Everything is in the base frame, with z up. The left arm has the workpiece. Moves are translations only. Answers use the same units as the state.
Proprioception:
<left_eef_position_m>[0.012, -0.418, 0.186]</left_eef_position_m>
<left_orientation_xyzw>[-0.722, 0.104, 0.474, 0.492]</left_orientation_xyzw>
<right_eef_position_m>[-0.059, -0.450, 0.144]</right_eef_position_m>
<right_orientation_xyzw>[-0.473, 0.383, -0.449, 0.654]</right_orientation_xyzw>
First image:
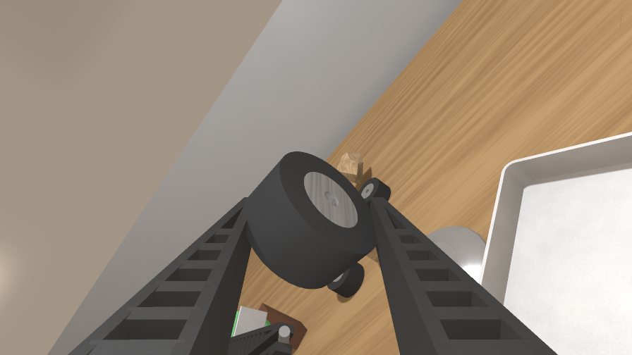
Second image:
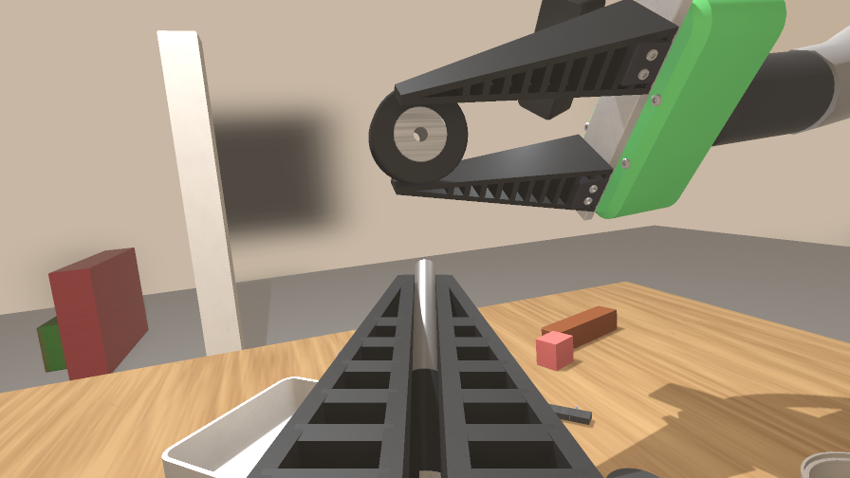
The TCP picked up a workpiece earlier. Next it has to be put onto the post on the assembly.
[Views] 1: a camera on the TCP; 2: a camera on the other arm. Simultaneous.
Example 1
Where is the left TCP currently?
[0.012, -0.418, 0.186]
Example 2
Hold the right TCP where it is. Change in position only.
[0.000, 0.000, 0.000]
